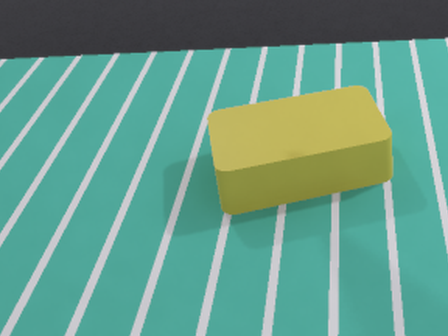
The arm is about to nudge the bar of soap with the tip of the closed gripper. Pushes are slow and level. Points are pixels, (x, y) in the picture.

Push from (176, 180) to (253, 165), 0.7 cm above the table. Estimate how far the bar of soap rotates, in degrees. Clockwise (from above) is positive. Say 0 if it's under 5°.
0
